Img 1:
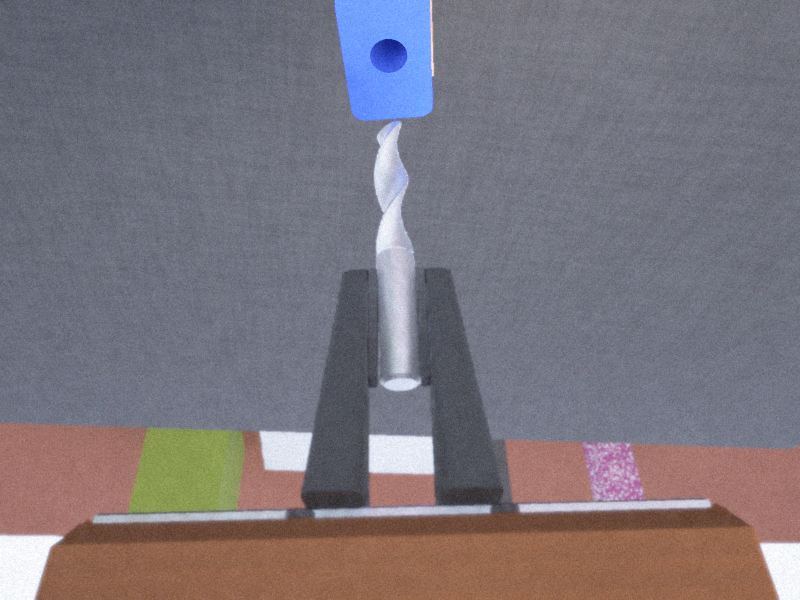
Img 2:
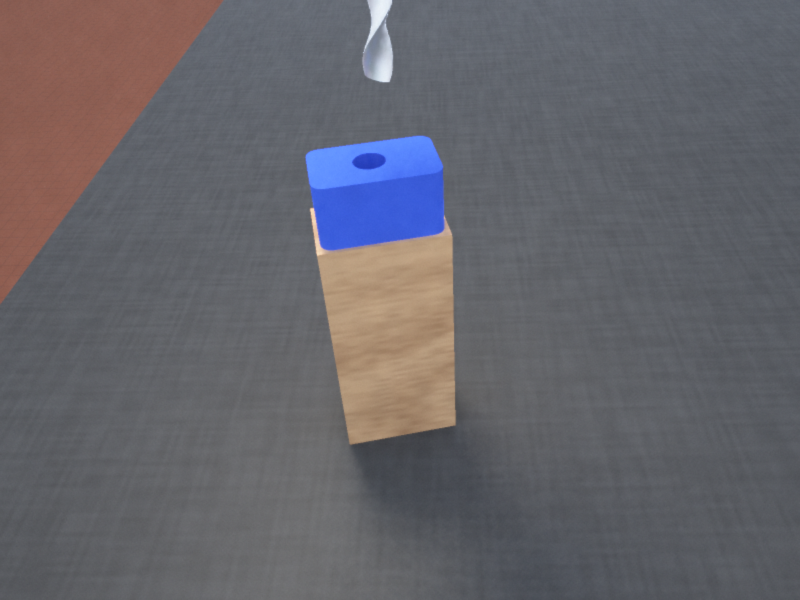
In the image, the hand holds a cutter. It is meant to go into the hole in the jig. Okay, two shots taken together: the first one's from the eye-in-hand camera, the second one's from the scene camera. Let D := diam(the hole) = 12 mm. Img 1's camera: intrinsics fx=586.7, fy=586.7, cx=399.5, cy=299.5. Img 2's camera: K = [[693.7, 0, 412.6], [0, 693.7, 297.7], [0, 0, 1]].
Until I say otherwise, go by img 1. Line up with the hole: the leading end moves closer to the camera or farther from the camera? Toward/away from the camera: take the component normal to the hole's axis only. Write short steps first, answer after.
Img 1: leading end at [389, 131], hole at [388, 56]
Img 2: leading end at [377, 77], hole at [369, 161]
Let g be the gap along the axis, d the offset away from img 1's camera, and s the offset to the right in img 1
s ≈ -0.3 mm
In img 1 it looks 20.6 mm out along the axis: 0.54 g + 0.84 d = 20.6
In img 2 it looks 26.1 mm out along the axis: 0.88 g + 0.01 d + 0.48 s = 26.1
Solving: g = 29.8 mm, d = 5.4 mm
Answer: Closer

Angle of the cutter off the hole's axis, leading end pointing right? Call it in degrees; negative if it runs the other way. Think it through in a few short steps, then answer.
Leading end at [389, 131]
50 mm back along its center line: [395, 273]
If it were straight, that would be at [391, 262]
The difference has a component of 4.1 px right
At about 3.93 px/mm, that's 4.1 / 3.93 = 1.0 mm
Its rear end leans asin(1.0 / 50) = 1° that way, so its leading end points left
Answer: -1

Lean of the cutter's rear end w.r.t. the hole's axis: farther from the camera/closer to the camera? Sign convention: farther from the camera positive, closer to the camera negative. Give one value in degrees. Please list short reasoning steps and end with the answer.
If it were straight, the cutter would be seen about 39° from end-on
It's seen about 45° from end-on
Its rear end leans 45 - 39 = 6° farther from the camera, so its leading end points closer to the camera
Answer: 6

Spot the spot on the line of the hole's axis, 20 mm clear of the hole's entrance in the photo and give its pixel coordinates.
[389, 95]

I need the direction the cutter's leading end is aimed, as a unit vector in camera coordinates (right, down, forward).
[-0.04, -0.88, 0.48]

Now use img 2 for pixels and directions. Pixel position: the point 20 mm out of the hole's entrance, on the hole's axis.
[363, 107]

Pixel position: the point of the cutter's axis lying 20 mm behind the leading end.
[378, 13]

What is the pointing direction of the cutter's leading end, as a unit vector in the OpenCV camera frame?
[-0.05, 0.79, 0.62]

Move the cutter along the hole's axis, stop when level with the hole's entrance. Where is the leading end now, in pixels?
[384, 159]

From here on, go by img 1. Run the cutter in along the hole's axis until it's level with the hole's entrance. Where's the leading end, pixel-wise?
[388, 71]
